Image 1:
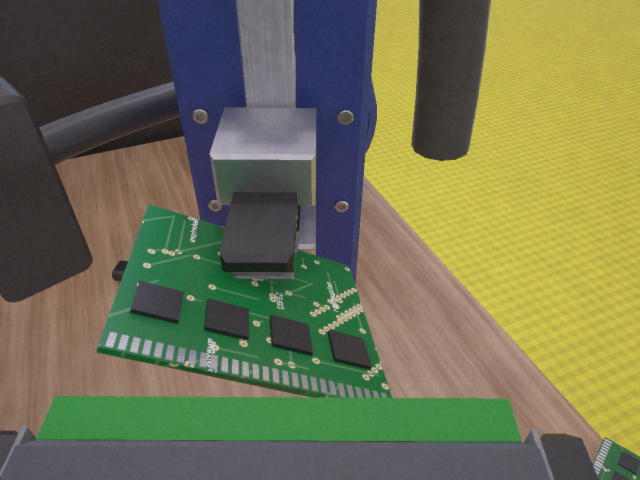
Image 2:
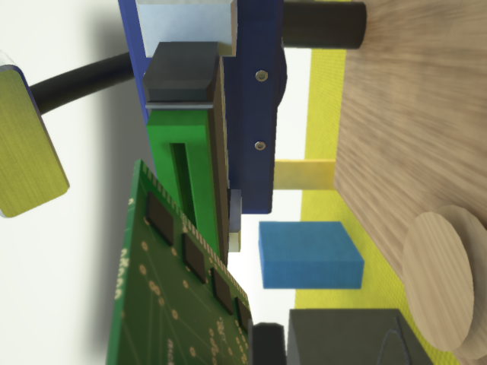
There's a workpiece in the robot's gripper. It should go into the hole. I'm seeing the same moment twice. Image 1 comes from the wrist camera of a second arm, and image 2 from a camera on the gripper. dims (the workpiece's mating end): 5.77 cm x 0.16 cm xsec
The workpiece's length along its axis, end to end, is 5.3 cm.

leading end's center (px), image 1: (260, 384)
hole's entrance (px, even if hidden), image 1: (284, 420)
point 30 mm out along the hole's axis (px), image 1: (292, 287)
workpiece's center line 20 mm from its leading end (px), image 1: (257, 315)
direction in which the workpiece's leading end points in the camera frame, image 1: [0.13, 0.51, -0.85]
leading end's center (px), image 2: (199, 237)
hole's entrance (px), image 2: (190, 224)
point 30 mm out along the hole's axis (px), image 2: (176, 316)
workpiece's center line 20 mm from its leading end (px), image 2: (205, 295)
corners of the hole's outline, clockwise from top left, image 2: (171, 144), (184, 144), (204, 280), (195, 280)
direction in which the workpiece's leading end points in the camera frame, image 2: [-0.16, -0.55, 0.82]
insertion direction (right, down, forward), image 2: [0.01, -0.67, 0.75]
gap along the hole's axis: 9.4 mm
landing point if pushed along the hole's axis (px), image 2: (202, 212)
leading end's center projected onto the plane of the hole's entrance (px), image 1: (255, 433)
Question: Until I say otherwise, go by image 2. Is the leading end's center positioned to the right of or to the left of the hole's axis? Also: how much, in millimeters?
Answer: 3.1 mm right
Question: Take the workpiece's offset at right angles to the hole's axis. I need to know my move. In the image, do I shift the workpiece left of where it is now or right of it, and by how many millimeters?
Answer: Left of it, 3.1 mm
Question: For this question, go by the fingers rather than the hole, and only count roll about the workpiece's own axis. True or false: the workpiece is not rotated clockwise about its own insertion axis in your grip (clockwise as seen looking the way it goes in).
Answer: True
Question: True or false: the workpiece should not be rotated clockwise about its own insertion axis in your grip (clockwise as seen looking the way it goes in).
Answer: False
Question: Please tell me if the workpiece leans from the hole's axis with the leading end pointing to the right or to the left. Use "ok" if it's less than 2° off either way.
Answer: left
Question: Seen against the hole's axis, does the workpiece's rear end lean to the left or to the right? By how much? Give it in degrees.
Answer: 8.4° right
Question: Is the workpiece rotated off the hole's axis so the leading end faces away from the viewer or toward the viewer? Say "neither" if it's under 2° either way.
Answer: away
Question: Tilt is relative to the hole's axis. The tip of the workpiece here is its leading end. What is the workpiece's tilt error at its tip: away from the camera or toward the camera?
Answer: The tip is off by 9.5° away from the camera.
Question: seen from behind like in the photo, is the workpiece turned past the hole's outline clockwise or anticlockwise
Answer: anticlockwise
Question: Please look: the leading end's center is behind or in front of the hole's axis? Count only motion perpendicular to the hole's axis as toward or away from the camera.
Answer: in front
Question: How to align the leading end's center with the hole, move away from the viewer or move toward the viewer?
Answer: away
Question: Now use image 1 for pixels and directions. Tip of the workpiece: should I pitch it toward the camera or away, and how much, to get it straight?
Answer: Away, 10.8°
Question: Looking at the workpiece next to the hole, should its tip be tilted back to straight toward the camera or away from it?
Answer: Its tip should be tilted back away from the camera.
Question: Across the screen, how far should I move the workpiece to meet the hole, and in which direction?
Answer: 4.6 mm to the right
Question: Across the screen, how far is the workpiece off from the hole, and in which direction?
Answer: 4.6 mm to the left
